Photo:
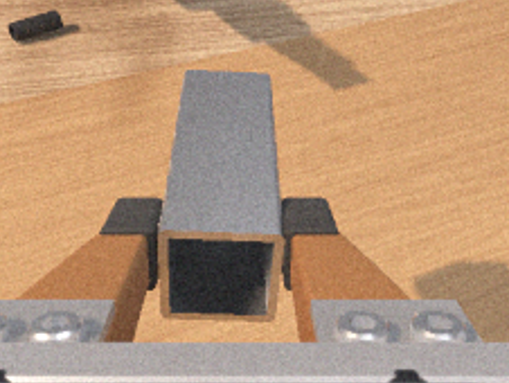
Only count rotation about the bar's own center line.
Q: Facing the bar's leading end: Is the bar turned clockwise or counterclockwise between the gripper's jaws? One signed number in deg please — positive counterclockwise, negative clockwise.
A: +3
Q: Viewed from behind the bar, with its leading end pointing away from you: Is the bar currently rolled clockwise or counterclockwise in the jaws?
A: Clockwise
